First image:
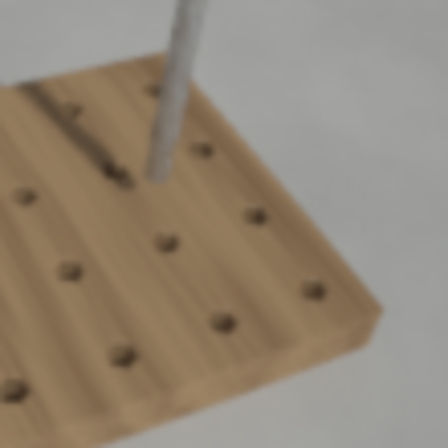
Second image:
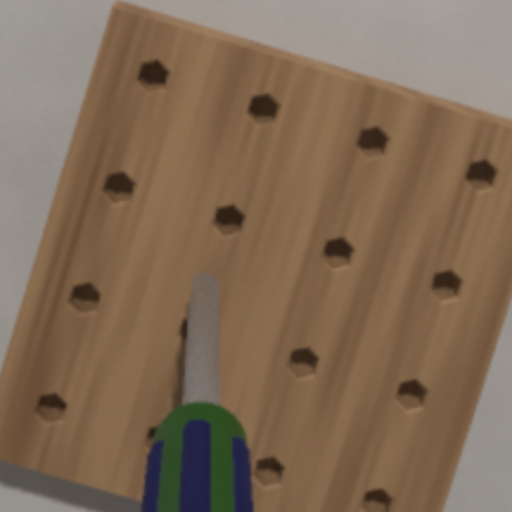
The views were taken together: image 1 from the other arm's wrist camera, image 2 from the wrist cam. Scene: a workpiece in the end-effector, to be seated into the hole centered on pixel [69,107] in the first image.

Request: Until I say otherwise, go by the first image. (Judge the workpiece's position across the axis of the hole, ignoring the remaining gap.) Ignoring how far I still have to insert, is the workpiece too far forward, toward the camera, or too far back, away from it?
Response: It's too far forward.
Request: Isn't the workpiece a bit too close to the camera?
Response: Yes
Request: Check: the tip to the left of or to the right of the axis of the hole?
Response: Right
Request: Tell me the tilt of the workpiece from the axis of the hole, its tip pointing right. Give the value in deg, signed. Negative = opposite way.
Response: -1
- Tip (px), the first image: (155, 176)
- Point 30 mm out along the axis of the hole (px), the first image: (81, 13)
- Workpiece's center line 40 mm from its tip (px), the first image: (184, 38)
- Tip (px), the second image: (204, 284)
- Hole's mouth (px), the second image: (160, 441)
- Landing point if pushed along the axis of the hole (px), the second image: (204, 268)
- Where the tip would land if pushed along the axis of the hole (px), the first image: (149, 206)
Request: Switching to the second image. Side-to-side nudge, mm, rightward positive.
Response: -7.5 mm
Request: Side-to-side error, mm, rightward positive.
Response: 7.5 mm
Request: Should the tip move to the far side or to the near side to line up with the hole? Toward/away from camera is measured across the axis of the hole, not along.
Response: Far side
